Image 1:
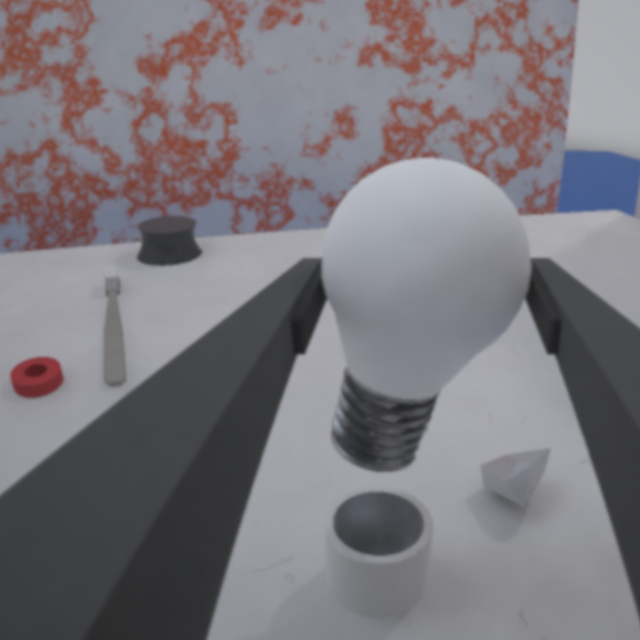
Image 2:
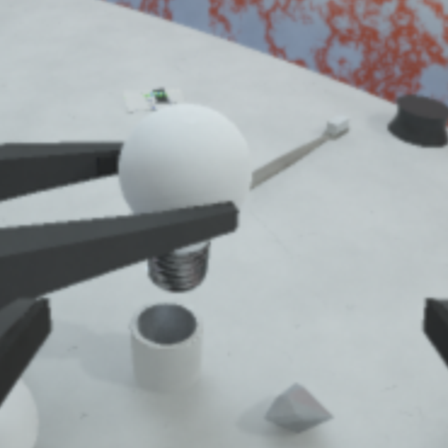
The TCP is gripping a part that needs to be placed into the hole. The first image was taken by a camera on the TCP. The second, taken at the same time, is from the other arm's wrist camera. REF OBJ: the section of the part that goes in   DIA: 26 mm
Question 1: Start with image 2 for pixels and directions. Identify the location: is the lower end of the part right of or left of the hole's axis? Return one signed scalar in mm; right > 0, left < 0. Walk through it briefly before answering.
Lower end at (177, 271), hole at (166, 323)
Gap along the axis ≈ 27.0 mm
Pushed straight in, it lands at (176, 318)
Its miss has a component of 10.0 px right
Scale that way ≈ 2.22 px/mm
Offset = 10.0 / 2.22 = 4.5 mm
So: 4.5
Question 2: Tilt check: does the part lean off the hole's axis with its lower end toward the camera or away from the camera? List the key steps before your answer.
If it were straight, the part would be seen about 52° from end-on
It's seen about 41° from end-on
Its rear end leans 52 - 41 = 11° toward the camera, so its lower end points away from the camera
So: away
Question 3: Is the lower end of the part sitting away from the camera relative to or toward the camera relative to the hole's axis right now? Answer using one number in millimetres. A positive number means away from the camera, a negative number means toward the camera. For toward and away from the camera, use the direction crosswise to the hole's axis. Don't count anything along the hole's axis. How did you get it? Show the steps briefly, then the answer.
Image 2: lower end at (177, 271), hole at (166, 323)
Image 1: lower end at (374, 443), hole at (378, 521)
Let g be the gap along the axis, d the offset away from image 2's camera, and s the offset to the right in image 2
s ≈ 4.5 mm
In image 2 it looks 22.1 mm out along the axis: 0.73 g + 0.68 d - 0.01 s = 22.1
In image 1 it looks -1.8 mm across the axis (right is positive): -0.94 d + 0.34 s = -1.8
Solving: g = 27.0 mm, d = 3.5 mm
So: 3.5
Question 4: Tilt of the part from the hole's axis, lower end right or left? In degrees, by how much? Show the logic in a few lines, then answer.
Lower end at (177, 271)
50 mm back along its center line: (184, 182)
If it were straight, that would be at (178, 168)
The difference has a component of 5.6 px right
At about 2.67 px/mm, that's 5.6 / 2.67 = 2.1 mm
Its rear end leans asin(2.1 / 50) = 2° that way, so its lower end points left
So: left, 2°
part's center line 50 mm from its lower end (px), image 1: (419, 285)
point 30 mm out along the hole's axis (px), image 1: (380, 447)
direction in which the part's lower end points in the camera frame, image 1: [-0.26, 0.91, 0.32]
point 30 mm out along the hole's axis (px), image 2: (166, 270)
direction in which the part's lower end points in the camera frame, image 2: [-0.12, 0.64, 0.76]
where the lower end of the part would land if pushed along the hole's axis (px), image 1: (372, 509)
